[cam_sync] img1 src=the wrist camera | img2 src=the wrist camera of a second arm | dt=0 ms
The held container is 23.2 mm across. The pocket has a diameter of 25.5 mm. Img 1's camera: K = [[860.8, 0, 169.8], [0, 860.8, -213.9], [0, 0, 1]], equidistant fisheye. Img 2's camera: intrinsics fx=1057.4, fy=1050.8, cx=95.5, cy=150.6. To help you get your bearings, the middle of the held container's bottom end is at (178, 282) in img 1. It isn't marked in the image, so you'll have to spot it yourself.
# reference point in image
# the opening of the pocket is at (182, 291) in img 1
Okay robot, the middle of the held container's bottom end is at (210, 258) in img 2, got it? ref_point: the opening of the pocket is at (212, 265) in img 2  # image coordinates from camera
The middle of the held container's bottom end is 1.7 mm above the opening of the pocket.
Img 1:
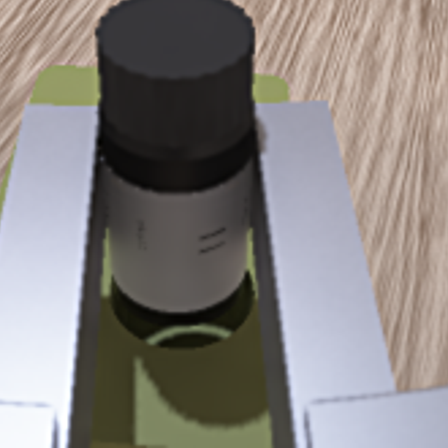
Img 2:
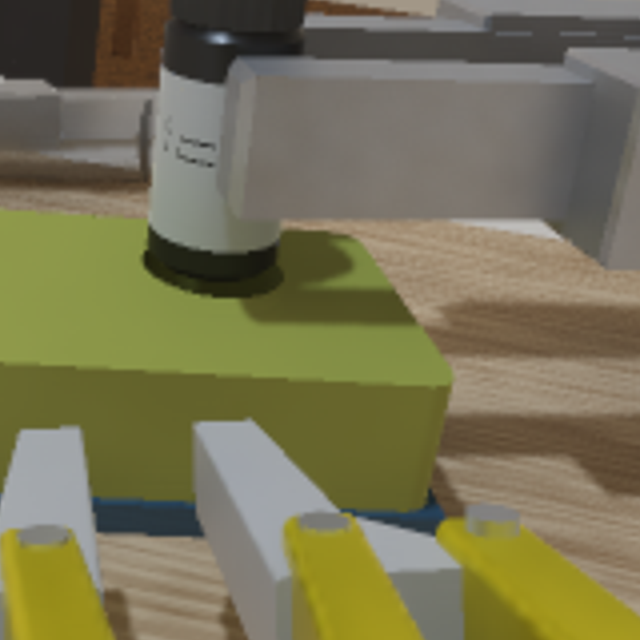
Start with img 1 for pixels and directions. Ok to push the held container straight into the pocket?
Yes. It's lined up and straight, so push it straight in.
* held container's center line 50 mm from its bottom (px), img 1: (175, 63)
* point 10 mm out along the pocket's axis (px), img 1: (181, 257)
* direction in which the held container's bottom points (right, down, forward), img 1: [0.01, 0.95, 0.32]
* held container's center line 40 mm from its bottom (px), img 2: (234, 40)
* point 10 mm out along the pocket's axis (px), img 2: (219, 214)
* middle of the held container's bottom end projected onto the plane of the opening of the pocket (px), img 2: (209, 267)
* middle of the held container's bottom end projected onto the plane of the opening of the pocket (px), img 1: (178, 288)
